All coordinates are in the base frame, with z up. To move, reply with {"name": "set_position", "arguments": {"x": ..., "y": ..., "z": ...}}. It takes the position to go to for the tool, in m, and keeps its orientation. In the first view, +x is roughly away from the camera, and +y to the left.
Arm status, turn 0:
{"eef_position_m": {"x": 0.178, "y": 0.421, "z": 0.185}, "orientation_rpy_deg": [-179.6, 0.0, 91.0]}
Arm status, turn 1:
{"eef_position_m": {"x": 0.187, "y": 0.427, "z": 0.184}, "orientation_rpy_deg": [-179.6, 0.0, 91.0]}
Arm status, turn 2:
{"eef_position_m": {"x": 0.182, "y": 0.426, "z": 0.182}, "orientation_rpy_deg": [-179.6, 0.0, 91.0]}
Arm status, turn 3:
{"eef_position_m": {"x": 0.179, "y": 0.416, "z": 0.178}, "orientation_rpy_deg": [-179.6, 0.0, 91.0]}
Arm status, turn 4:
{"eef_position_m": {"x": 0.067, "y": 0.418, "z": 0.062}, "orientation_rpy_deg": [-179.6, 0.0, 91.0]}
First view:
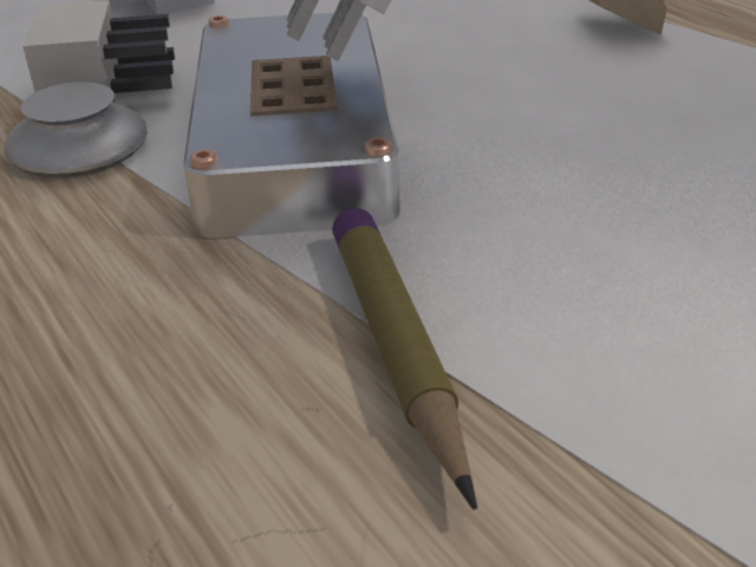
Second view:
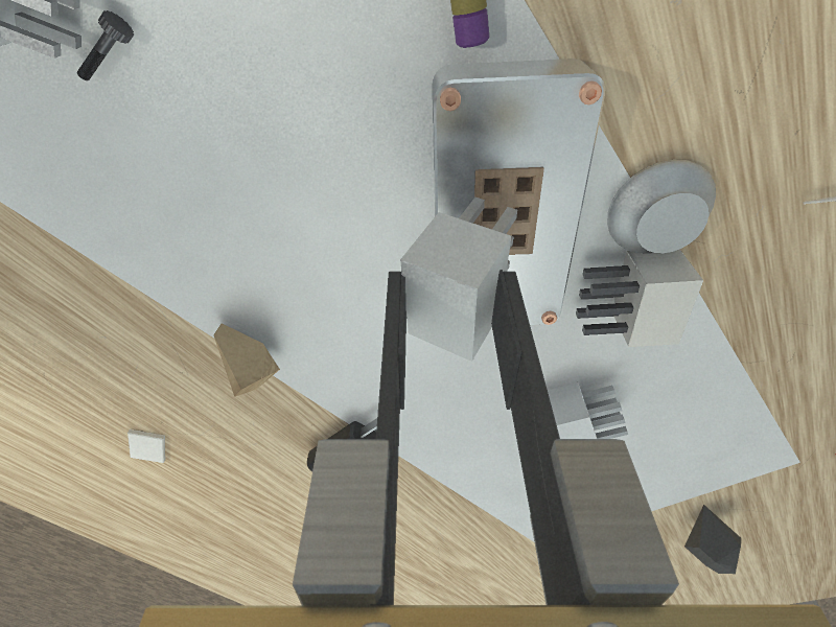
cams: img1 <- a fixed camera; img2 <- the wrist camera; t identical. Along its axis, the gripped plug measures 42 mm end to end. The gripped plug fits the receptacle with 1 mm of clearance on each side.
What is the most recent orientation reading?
[-179.6, 0.0, 91.0]
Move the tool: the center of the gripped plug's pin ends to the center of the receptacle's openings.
{"name": "set_position", "arguments": {"x": 0.066, "y": 0.424, "z": 0.049}}
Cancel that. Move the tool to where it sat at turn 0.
{"name": "set_position", "arguments": {"x": 0.178, "y": 0.421, "z": 0.185}}
